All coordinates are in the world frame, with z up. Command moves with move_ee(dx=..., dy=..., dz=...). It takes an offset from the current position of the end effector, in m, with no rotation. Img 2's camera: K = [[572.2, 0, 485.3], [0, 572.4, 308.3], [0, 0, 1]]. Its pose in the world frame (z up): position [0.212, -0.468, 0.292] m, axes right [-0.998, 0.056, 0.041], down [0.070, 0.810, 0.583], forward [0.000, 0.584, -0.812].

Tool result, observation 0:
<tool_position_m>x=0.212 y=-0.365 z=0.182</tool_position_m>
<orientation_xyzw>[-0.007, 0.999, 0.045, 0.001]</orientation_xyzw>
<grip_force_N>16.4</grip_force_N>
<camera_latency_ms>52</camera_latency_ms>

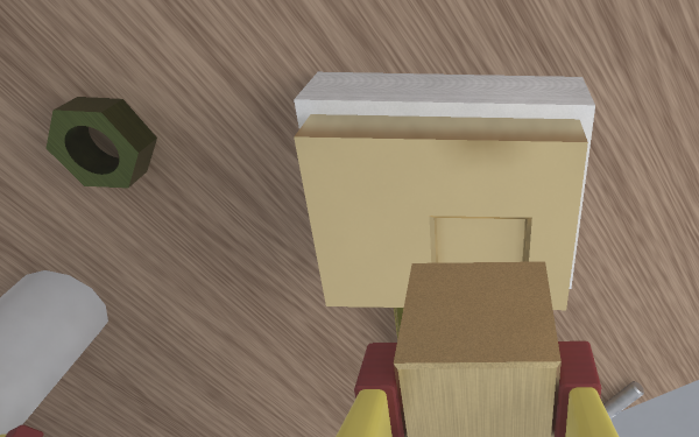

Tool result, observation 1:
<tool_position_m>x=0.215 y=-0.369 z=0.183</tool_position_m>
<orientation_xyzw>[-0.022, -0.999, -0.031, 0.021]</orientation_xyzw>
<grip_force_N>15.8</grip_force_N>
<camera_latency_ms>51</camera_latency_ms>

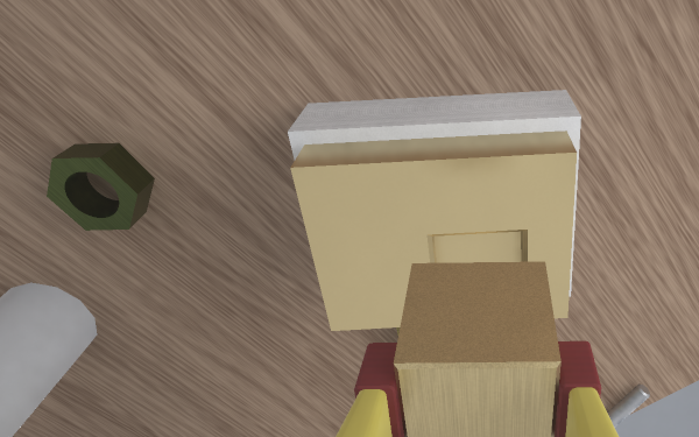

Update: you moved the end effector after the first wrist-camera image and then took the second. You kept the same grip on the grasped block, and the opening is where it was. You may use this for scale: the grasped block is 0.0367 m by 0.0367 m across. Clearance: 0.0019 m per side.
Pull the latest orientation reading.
[-0.022, -0.999, -0.031, 0.021]

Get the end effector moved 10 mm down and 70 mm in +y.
move_ee(dx=0.000, dy=0.070, dz=-0.010)

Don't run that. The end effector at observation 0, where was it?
x=0.212 y=-0.365 z=0.182
